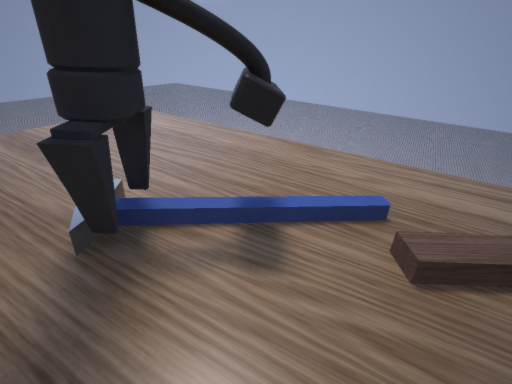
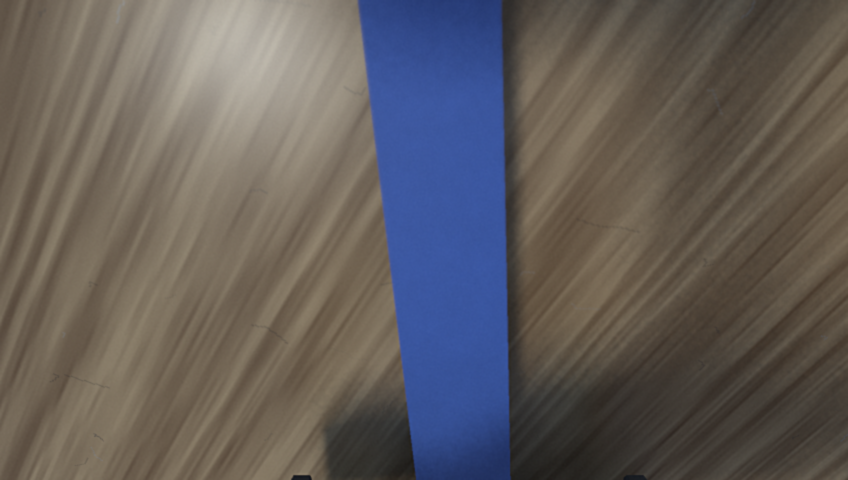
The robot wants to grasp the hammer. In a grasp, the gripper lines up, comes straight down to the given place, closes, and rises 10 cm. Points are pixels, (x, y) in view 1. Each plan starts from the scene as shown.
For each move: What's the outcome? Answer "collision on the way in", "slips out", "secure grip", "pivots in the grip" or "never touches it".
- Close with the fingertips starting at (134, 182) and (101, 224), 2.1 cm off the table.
never touches it
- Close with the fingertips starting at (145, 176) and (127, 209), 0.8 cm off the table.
collision on the way in
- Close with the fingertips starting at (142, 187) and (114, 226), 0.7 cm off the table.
secure grip
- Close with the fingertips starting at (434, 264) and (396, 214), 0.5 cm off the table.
collision on the way in
